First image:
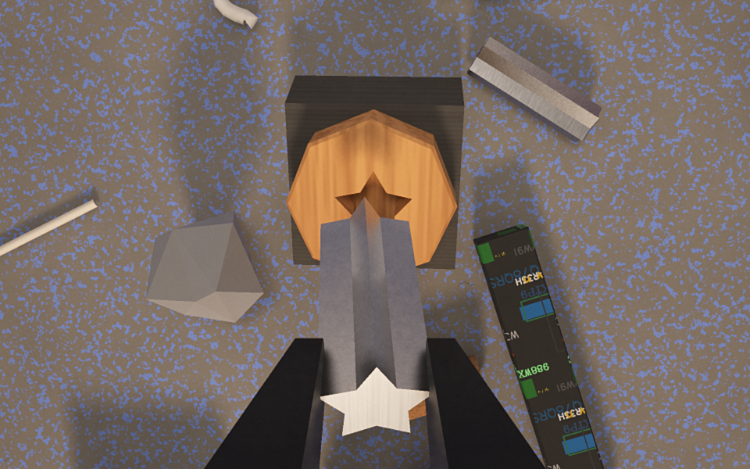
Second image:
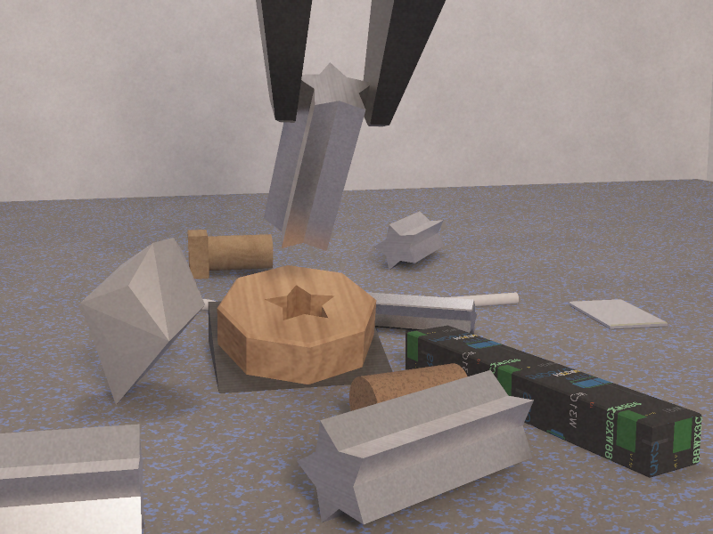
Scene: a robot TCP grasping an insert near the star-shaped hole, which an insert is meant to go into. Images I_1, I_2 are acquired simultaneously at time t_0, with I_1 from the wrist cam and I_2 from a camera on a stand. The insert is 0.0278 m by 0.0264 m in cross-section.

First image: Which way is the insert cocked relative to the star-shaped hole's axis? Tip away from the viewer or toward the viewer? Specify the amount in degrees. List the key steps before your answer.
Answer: Tip at (365, 233)
50 mm back along its center line: (373, 357)
If it were straight, that would be at (348, 312)
The difference has a component of 44.6 px away from the viewer
At about 3.41 px/mm, that's 44.6 / 3.41 = 13.1 mm
Its back end leans asin(13.1 / 50) = 15° that way, so its tip points toward the viewer
=> 15° toward

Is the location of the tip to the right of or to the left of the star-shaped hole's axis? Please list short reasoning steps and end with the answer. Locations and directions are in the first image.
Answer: Tip at (365, 233), star-shaped hole at (373, 209)
Gap along the axis ≈ 31.1 mm
Pushed straight in, it lands at (371, 200)
Its miss has a component of 3.4 px to the left
Scale that way ≈ 2.74 px/mm
Offset = 3.4 / 2.74 = 1.2 mm
=> Left

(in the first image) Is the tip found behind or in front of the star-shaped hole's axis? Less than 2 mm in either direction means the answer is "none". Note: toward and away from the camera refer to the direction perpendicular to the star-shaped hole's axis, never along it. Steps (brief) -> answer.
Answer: The first image: tip at (365, 233), star-shaped hole at (373, 209)
The second image: tip at (300, 228), star-shaped hole at (301, 303)
Let g be the gap along the axis, d the offset away from the first image's camera, and s the offset to the right in the first image
s ≈ -1.2 mm
In the first image it looks 7.9 mm out along the axis: 0.36 g + 0.93 d + 0.01 s = 7.9
In the second image it looks 28.5 mm out along the axis: 0.86 g - 0.51 d - 0.01 s = 28.5
Solving: g = 31.0 mm, d = -3.5 mm
=> In front

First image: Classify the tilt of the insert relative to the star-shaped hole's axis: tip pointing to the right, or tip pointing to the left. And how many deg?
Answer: 10° left
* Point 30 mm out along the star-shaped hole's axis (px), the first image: (367, 242)
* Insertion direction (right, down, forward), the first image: [0.06, -0.39, 0.92]
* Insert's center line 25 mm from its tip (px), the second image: (313, 177)
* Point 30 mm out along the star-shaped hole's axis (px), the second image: (303, 234)
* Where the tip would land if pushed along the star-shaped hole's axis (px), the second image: (298, 299)
